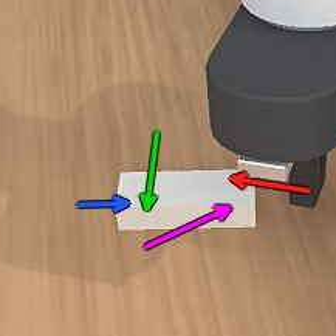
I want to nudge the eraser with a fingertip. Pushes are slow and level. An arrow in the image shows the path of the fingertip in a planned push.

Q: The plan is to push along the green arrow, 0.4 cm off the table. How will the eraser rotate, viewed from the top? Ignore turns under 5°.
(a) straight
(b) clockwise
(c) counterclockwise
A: c
